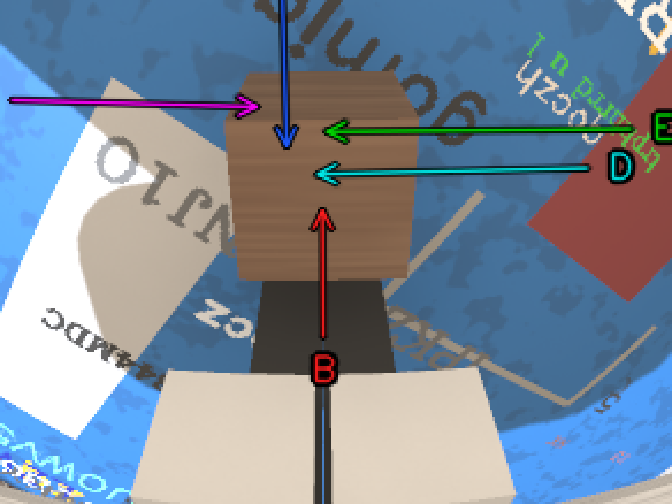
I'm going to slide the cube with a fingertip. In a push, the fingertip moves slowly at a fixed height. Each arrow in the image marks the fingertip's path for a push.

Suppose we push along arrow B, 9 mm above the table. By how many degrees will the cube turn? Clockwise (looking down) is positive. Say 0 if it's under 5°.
0
